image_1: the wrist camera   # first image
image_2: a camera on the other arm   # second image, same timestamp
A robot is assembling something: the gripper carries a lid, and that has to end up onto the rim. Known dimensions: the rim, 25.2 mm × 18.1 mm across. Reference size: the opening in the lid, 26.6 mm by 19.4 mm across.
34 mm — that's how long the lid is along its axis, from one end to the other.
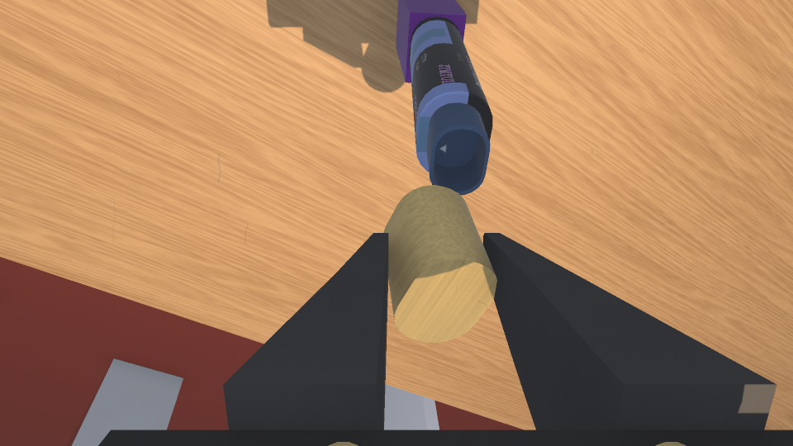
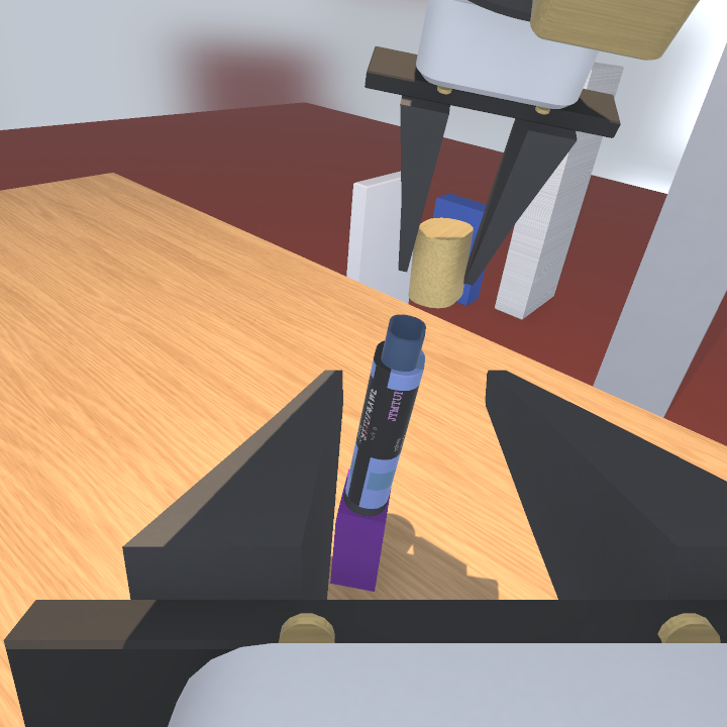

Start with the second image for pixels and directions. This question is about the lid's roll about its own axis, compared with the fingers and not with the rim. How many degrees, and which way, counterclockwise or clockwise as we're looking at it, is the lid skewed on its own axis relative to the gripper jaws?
25 degrees clockwise

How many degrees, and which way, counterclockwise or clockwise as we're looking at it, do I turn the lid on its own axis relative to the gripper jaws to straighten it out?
25 degrees counterclockwise

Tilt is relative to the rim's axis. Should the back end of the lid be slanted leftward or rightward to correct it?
It should be slanted rightward.

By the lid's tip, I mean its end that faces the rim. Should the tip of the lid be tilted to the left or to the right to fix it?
The tip should be tilted to the left.

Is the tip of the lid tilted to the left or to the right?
The tip is tilted to the right.

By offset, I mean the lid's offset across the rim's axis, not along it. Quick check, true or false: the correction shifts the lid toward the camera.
True

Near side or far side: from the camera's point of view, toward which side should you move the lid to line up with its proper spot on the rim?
Near side

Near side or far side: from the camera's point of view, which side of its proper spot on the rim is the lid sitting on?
Far side

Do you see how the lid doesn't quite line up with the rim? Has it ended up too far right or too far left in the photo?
It's ended up too far right.

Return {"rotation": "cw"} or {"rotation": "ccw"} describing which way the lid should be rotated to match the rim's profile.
{"rotation": "ccw"}

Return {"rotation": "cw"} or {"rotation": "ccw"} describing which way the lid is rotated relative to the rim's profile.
{"rotation": "cw"}
